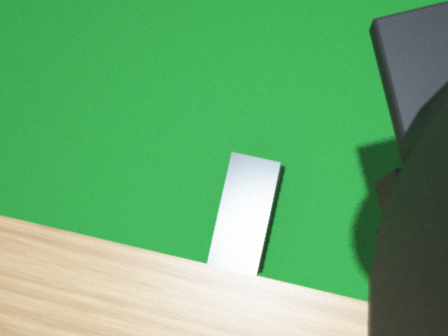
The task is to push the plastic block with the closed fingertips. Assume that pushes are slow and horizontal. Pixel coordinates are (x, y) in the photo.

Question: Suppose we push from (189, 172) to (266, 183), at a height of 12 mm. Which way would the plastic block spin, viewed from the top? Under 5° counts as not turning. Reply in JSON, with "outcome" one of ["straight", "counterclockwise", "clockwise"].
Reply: {"outcome": "clockwise"}
